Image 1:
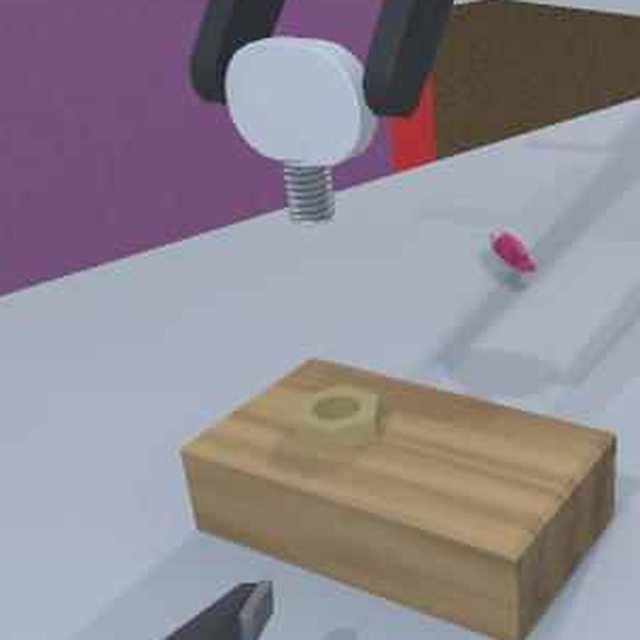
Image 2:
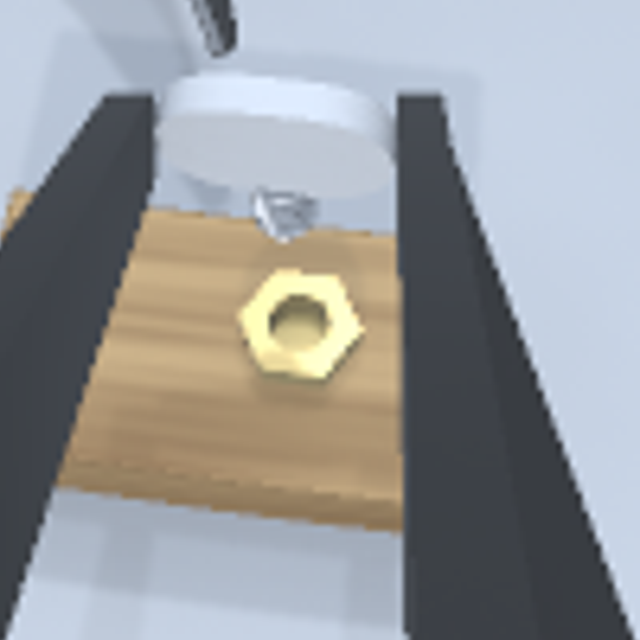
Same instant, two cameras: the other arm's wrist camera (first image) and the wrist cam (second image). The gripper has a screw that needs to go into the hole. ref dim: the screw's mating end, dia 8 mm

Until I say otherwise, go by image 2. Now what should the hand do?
It's lined up and straight, so push it straight in.
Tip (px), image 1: (313, 217)
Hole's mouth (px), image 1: (336, 407)
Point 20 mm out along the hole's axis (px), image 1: (324, 309)
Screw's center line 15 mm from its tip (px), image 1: (302, 128)
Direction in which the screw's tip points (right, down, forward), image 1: [0.03, 0.87, 0.50]
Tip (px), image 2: (285, 211)
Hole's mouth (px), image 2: (299, 322)
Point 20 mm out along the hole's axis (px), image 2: (292, 266)
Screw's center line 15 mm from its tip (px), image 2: (278, 153)
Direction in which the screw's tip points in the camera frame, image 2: [0.00, 0.54, 0.84]
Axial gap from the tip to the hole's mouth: 36.9 mm
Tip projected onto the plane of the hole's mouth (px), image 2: (299, 322)
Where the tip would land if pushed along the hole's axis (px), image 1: (336, 407)
